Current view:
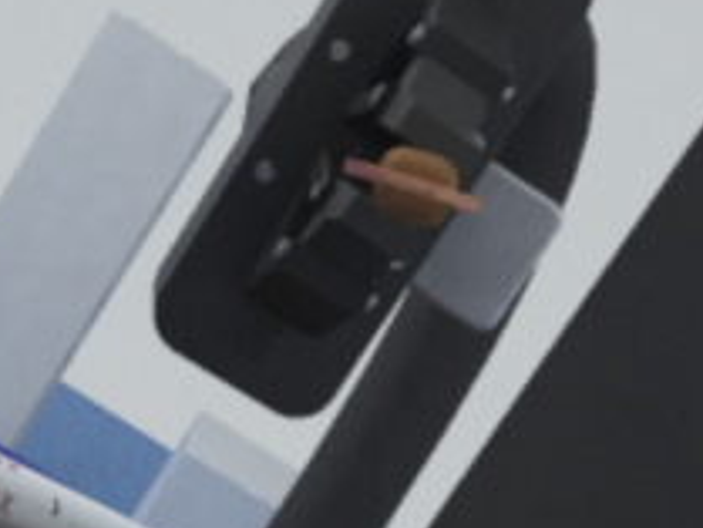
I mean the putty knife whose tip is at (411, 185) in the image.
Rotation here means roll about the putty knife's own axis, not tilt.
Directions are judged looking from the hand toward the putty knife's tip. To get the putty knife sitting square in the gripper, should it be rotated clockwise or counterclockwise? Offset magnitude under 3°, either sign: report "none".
counterclockwise
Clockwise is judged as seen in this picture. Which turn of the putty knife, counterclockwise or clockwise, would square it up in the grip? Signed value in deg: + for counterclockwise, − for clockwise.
-15
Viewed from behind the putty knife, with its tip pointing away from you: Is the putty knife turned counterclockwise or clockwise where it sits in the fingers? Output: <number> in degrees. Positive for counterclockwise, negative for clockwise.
-15
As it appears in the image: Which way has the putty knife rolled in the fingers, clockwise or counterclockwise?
counterclockwise
